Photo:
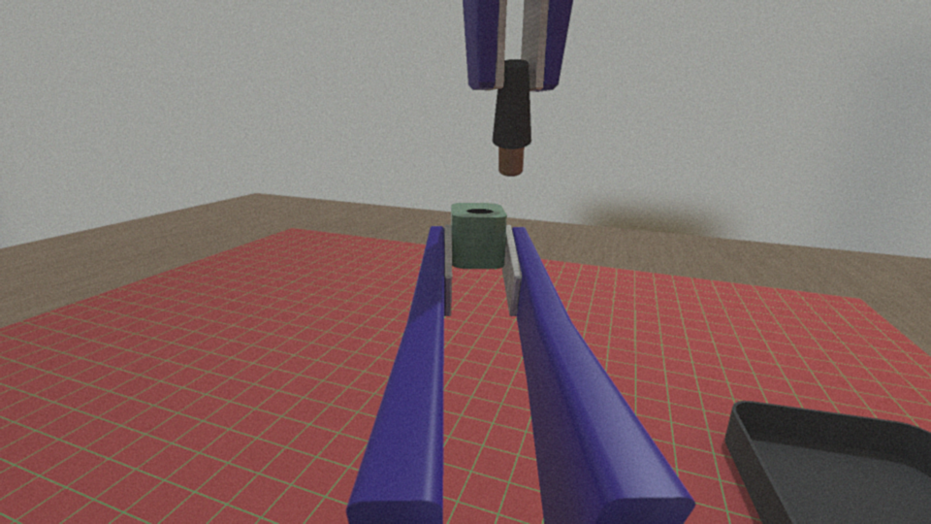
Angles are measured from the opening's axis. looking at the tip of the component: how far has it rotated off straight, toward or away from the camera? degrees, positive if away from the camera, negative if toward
+23°
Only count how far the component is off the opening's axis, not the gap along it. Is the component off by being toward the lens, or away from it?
Away from the lens, 6.6 mm.
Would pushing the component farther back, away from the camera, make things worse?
Yes
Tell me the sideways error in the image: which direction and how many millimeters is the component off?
Right, 9.1 mm
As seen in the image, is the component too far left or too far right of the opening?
Too far right
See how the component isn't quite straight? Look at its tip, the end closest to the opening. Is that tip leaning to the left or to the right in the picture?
Right
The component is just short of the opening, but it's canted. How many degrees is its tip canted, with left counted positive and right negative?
-2°
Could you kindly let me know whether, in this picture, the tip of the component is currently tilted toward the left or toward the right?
The tip is tilted toward the right.
